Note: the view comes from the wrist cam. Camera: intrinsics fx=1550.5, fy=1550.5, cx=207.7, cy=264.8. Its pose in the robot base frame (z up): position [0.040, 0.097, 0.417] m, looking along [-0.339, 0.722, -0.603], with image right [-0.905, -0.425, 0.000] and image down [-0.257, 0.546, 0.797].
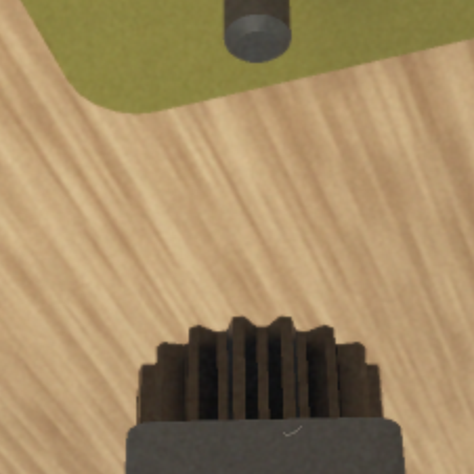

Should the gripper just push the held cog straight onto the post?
Yes. It's lined up and straight, so guide it straight on.
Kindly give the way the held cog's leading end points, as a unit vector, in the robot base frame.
[0.00, 0.00, -1.00]
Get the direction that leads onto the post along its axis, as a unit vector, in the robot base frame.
[0.00, 0.00, -1.00]
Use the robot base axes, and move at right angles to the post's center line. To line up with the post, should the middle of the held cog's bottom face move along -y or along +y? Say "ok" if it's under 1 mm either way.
ok
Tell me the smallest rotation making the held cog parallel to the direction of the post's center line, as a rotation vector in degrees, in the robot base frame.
[0, 0, 0]
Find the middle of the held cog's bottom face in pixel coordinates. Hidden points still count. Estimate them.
(259, 385)
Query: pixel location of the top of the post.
(257, 47)
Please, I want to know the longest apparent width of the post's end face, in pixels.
44 px
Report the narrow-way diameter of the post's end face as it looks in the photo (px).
31 px
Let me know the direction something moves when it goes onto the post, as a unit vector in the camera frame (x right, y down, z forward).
[0.00, -0.80, 0.60]
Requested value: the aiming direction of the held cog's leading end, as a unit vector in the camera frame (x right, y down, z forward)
[0.00, -0.80, 0.61]
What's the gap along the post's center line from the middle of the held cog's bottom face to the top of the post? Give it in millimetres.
43.8 mm
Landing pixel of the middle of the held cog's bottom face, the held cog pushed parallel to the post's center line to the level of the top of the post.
(251, 47)
